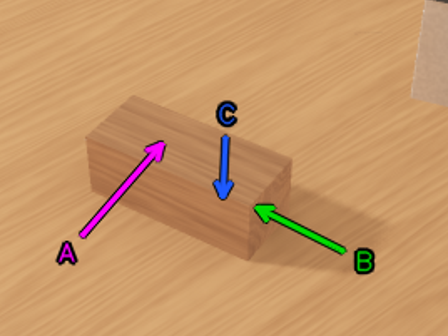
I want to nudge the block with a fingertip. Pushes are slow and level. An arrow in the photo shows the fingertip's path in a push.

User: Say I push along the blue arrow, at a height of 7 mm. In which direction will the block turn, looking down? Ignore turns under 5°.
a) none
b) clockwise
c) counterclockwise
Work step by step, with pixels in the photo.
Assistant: The push goes from (225, 137) to (222, 196).
In the photo, it goes mostly down.
The center of mass is at (188, 175). Projected to the push's height, it's at (188, 186).
The push's line passes right of the center of mass.
Pushing down, right of the center of mass, turns it clockwise.
Answer: b
